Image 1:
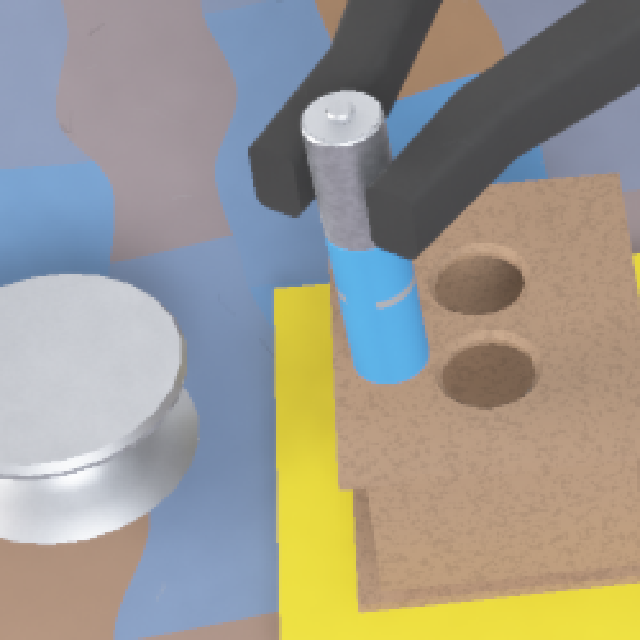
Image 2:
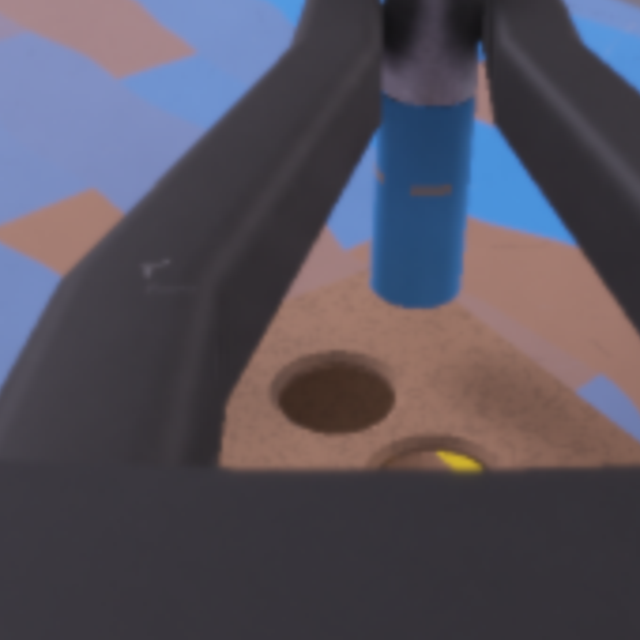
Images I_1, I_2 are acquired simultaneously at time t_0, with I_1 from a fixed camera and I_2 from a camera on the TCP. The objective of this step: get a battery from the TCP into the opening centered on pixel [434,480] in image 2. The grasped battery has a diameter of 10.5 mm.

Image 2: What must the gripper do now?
Tilt the battery's top 2 deg to the left, pivoting on its bottom. Shift the battery 2.5 mm to the right and 25.1 mm nearer to the camera. Then slide it straight in.
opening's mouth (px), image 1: (479,278)
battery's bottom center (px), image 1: (391,358)
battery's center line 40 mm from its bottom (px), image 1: (346,140)
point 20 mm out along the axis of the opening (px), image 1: (469,176)
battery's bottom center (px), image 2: (415,286)
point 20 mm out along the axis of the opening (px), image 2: (438,326)
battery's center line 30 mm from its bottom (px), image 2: (430,47)
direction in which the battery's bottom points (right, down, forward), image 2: [-0.04, 0.92, 0.39]
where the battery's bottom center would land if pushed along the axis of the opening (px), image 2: (414,337)
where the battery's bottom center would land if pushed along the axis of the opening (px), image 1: (396,394)
